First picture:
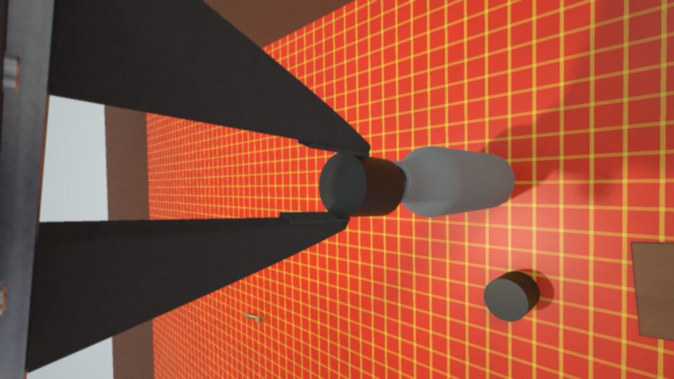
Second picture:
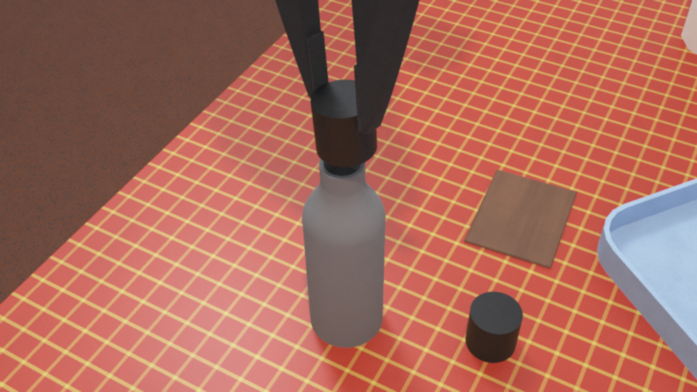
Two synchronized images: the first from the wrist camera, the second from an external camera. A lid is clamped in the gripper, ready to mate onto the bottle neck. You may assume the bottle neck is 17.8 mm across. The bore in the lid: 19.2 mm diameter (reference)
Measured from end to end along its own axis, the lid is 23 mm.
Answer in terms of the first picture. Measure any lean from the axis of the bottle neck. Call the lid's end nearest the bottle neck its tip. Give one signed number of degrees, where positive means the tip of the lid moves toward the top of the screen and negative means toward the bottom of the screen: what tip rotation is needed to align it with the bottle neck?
3

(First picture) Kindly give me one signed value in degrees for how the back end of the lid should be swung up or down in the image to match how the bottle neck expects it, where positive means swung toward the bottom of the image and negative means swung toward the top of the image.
+3°

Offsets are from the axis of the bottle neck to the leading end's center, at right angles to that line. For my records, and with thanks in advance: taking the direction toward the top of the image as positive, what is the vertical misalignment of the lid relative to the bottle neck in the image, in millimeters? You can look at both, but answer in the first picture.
-2.0 mm

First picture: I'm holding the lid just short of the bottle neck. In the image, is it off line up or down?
down
